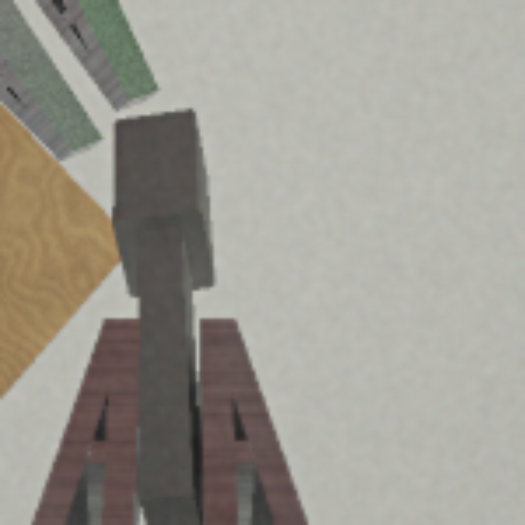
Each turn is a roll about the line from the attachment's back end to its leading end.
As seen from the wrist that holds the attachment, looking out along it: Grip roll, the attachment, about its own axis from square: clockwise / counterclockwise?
counterclockwise
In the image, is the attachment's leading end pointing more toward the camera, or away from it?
away
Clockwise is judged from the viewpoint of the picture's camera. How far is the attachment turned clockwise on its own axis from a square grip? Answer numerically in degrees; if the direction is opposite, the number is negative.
-9
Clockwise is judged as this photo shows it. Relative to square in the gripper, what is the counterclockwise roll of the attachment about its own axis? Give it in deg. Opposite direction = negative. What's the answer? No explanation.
9
